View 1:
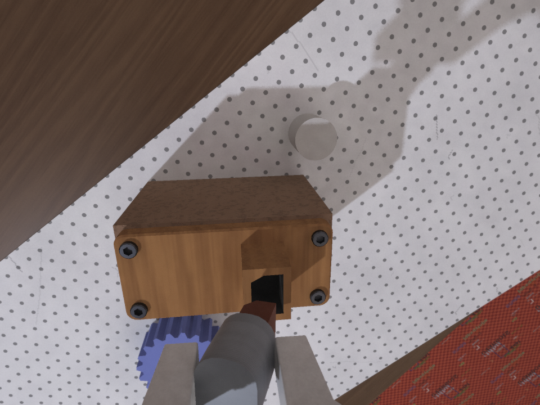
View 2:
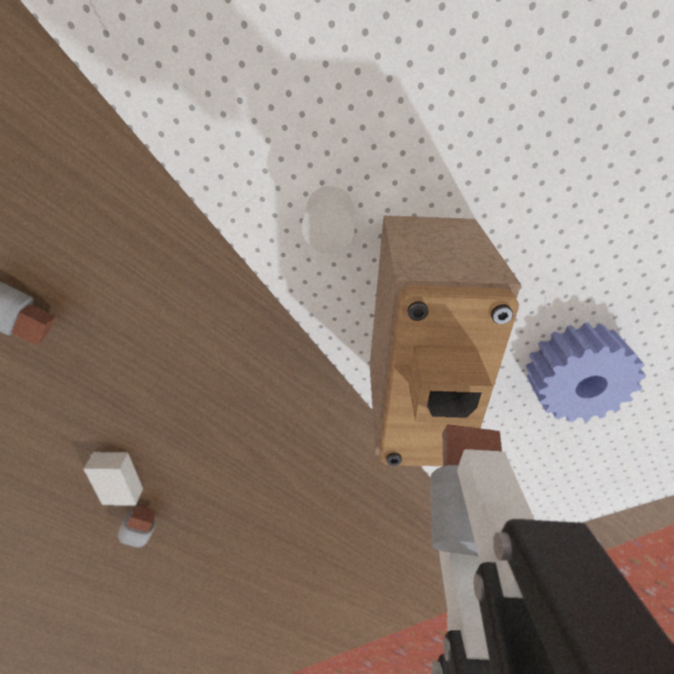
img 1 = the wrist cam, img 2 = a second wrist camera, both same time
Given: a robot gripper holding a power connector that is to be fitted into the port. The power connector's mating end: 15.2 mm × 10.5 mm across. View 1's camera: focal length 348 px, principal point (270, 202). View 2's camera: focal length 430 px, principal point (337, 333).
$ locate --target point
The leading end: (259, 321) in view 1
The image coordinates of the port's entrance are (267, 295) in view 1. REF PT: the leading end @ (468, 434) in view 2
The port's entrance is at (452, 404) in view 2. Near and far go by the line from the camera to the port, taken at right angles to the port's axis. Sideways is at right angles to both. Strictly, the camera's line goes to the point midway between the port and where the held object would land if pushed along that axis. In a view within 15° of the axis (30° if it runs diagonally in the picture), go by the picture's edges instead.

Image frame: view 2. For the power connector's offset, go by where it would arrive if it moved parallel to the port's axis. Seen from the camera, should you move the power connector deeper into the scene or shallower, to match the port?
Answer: Shallower

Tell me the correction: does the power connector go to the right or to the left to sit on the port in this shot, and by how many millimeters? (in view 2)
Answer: To the left, 2.0 millimeters

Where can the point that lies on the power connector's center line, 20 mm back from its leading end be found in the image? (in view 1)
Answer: (240, 364)

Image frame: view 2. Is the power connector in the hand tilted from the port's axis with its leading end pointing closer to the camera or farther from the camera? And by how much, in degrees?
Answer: 16.4° closer

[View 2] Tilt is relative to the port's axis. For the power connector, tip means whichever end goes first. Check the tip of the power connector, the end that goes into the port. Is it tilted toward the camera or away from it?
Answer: Toward the camera

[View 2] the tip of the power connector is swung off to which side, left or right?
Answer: right

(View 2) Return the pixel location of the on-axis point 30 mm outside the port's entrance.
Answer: (476, 488)

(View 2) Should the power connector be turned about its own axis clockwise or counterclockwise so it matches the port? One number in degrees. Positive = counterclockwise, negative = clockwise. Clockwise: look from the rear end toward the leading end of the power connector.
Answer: 1.6

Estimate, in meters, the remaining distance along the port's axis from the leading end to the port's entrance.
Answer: 0.0086 m

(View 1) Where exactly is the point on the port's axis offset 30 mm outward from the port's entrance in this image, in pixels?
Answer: (278, 363)

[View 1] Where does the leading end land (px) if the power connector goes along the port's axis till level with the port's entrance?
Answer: (257, 305)

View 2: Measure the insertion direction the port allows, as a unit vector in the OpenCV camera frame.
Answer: [0.02, -0.57, 0.82]

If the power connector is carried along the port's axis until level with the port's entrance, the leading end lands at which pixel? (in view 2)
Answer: (462, 413)

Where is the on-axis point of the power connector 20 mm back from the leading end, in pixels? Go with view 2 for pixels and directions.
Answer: (472, 503)
